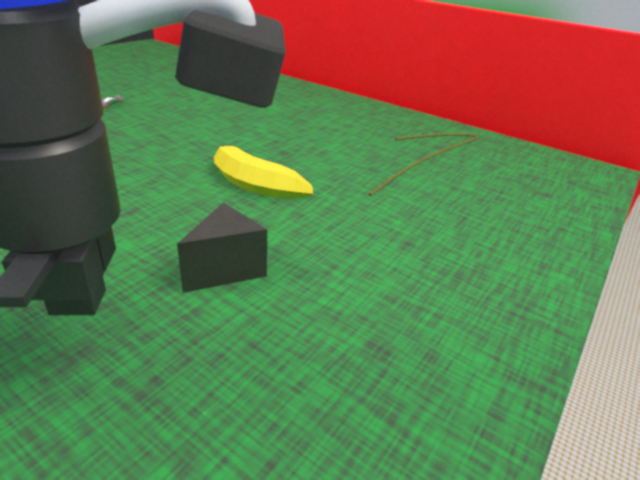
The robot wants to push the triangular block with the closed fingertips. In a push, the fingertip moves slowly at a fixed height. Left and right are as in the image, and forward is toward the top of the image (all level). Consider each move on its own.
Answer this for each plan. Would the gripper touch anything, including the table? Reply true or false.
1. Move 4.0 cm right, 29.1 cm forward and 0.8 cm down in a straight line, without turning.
false
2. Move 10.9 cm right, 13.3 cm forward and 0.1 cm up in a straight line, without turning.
false
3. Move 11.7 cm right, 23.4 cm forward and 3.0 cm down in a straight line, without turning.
true
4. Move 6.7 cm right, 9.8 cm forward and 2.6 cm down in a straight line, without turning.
true
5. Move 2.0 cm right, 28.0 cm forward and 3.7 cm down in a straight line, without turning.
true
